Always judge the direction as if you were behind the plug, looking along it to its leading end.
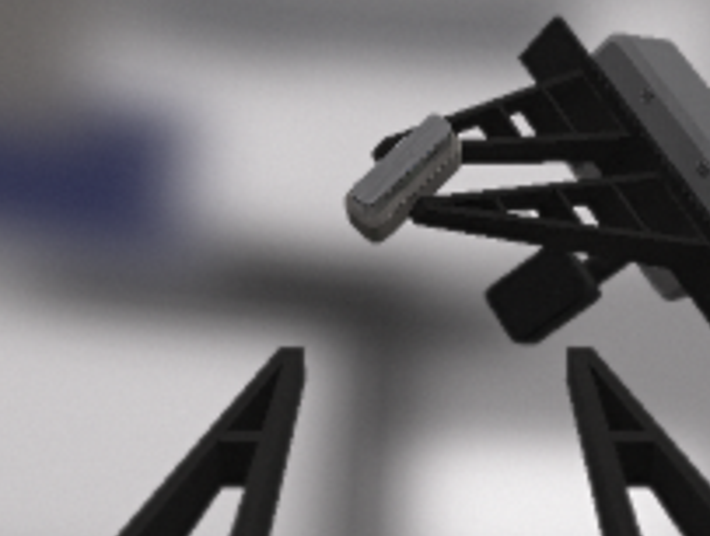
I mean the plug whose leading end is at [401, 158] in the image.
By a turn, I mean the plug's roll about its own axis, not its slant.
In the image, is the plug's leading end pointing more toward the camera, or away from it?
Toward

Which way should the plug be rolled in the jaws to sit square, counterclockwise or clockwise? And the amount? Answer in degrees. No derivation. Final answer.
16° counterclockwise
